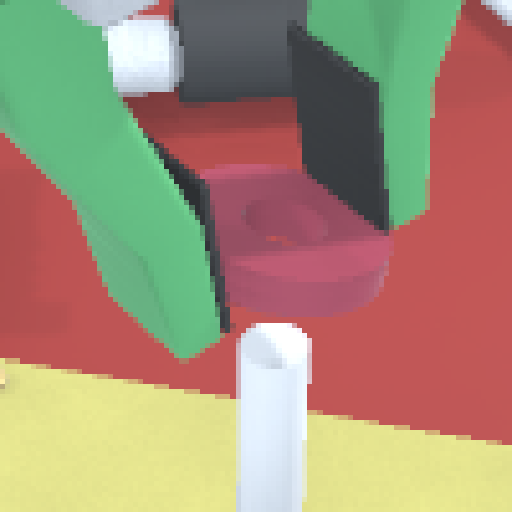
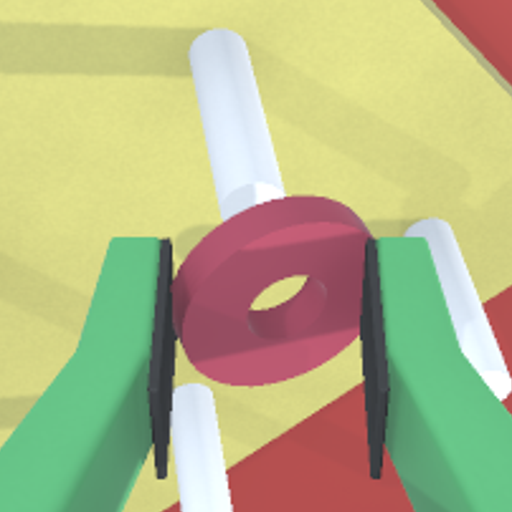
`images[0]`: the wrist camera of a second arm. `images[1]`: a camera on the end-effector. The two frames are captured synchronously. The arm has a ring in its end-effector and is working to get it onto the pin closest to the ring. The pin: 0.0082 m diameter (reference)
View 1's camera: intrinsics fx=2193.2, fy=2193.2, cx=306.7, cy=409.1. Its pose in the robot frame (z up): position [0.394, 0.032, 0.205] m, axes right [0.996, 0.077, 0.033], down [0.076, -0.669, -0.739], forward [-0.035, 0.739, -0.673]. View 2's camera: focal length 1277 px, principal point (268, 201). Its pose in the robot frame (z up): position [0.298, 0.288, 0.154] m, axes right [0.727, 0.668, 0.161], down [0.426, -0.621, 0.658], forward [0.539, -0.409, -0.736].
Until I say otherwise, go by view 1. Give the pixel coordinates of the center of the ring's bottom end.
(275, 258)
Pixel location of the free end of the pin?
(274, 344)
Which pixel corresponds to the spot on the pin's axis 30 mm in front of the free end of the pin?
(281, 130)
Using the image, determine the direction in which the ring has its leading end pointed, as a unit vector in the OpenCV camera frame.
[-0.20, 0.81, 0.55]
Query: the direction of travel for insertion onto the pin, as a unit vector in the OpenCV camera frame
[-0.03, 0.74, 0.67]
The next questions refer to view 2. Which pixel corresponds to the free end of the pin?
(254, 208)
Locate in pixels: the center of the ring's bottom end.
(270, 278)
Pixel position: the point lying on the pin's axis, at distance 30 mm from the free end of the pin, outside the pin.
(298, 399)
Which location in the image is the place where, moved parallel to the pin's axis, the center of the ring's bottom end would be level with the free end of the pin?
(254, 206)
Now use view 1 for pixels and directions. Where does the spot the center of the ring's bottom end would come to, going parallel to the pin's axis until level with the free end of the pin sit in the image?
(272, 343)
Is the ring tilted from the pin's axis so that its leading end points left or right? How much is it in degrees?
Left, 10°
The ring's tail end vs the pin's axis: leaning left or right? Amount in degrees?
Right, 10°
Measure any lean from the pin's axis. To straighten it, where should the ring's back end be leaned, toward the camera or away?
It should be leaned toward the camera.
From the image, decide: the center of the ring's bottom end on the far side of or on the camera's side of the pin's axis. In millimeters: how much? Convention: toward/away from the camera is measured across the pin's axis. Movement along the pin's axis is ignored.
Far side, 0.3 mm
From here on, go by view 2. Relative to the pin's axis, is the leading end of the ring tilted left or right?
Left
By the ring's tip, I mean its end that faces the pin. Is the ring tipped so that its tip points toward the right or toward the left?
Its tip points toward the left.
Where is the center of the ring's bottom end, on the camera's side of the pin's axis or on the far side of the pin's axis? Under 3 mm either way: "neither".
neither
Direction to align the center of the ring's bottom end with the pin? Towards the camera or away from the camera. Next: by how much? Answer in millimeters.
Away, 0.3 mm
